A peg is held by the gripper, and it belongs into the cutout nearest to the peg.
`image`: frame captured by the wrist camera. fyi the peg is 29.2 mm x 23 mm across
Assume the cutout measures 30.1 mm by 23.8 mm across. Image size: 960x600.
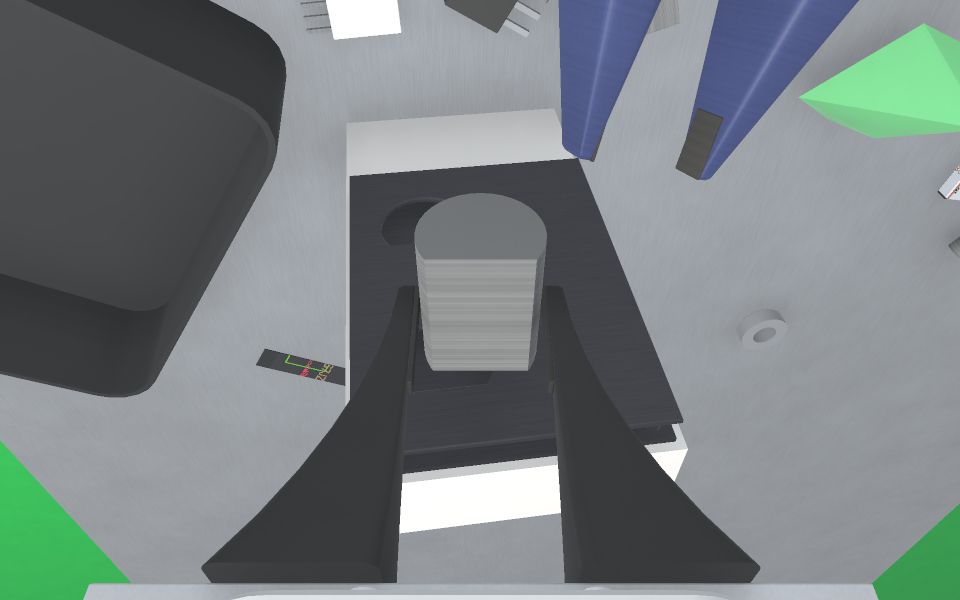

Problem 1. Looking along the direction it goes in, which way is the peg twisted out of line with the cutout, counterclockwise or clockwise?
It's twisted 8° clockwise out of line.

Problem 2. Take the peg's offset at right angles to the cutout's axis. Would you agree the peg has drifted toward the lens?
Yes

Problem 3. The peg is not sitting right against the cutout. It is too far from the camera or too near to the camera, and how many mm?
Too near to the camera, by 8.4 mm.

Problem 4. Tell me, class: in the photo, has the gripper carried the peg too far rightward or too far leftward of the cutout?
It has carried it too far rightward.
